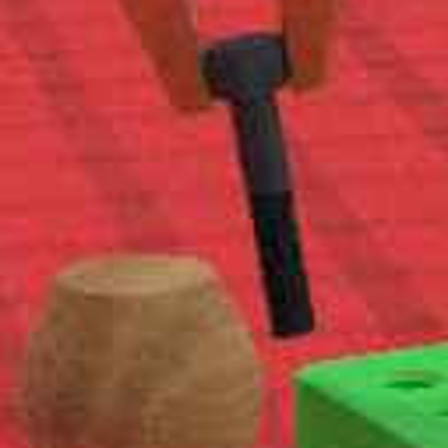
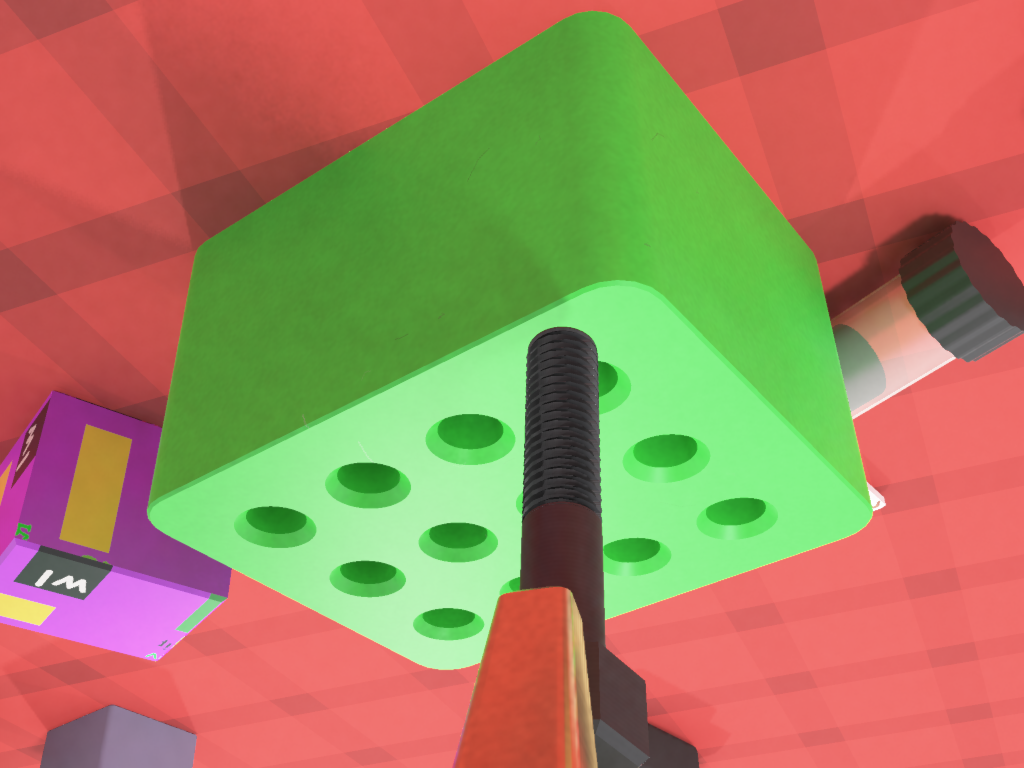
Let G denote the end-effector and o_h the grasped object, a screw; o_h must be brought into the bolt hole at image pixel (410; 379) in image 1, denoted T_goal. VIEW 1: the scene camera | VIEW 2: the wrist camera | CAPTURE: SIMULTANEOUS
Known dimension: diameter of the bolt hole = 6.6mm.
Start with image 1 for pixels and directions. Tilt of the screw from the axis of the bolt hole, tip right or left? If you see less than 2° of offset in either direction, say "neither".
right
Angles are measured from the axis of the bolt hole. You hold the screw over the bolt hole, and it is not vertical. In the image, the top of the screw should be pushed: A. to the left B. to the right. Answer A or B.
B
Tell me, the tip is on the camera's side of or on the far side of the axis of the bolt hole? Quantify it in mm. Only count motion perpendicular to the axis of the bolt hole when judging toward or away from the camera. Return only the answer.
far side, 0.3 mm
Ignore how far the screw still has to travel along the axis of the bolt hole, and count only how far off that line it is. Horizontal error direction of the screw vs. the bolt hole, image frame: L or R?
L
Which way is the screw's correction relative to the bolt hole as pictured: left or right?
Right
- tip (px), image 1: (294, 331)
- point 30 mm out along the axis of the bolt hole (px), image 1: (406, 142)
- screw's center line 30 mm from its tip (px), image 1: (252, 99)
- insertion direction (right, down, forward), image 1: [0.07, 0.95, 0.30]
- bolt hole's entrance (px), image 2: (583, 389)
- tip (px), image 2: (562, 350)
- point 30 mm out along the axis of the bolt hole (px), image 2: (603, 688)
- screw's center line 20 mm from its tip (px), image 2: (561, 543)
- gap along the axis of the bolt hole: 6.5 mm
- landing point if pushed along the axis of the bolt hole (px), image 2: (559, 292)
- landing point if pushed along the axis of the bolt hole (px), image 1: (295, 381)
